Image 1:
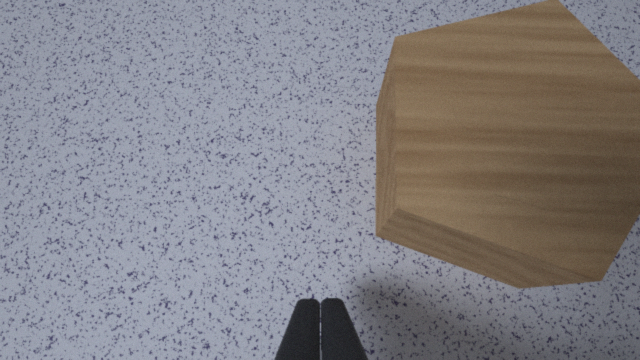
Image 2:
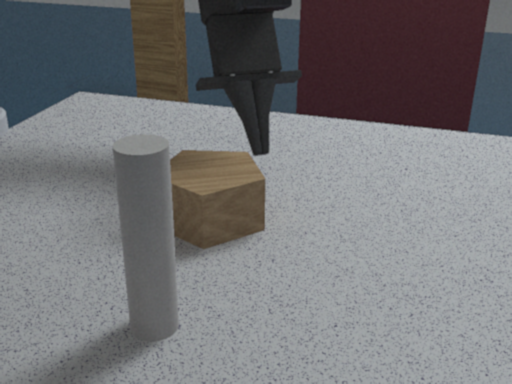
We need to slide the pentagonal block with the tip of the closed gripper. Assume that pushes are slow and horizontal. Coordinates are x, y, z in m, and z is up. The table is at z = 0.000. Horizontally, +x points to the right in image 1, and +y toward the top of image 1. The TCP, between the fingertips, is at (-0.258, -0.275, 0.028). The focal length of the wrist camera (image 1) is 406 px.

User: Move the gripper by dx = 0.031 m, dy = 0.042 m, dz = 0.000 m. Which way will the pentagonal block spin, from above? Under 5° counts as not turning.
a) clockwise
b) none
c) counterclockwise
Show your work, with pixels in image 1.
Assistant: The push goes from (320, 312) to (420, 168).
In image 1, it goes mostly up.
The center of mass is at (494, 150). Projected to the push's height, it's at (502, 142).
The push's line passes left of the center of mass.
Pushing up, left of the center of mass, turns it clockwise.
Answer: a

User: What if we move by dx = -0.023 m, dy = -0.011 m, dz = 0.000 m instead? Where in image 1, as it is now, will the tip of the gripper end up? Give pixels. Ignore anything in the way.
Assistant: (236, 355)

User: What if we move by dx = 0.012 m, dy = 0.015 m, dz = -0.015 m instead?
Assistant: (356, 262)

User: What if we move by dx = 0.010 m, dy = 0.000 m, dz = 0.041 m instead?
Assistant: (374, 314)

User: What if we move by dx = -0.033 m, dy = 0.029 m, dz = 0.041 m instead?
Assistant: (158, 163)

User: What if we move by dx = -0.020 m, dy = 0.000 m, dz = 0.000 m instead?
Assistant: (249, 312)
